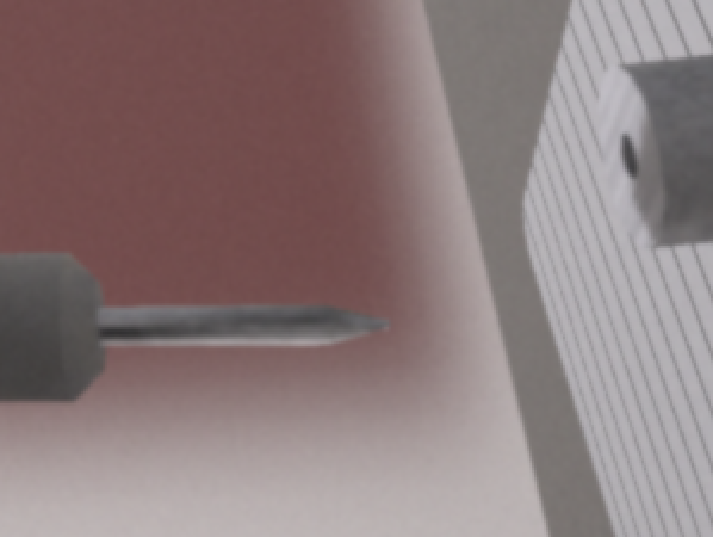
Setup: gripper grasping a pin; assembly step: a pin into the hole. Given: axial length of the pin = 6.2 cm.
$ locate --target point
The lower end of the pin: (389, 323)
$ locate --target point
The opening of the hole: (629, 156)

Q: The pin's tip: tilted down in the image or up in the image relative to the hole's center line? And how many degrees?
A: 4° down

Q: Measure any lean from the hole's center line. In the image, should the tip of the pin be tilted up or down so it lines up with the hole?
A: up

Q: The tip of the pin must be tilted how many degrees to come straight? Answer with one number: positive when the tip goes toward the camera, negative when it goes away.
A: -5°

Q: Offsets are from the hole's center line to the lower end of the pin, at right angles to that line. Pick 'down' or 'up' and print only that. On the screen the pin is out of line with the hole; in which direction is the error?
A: down

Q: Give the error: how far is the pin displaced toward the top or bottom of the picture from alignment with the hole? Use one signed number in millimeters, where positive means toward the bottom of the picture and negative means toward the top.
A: +8.9 mm
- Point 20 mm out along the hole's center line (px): (293, 191)

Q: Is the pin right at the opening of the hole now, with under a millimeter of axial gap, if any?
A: No
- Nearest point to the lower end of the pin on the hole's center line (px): (369, 183)
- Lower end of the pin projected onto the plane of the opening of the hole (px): (651, 301)
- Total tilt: 7°
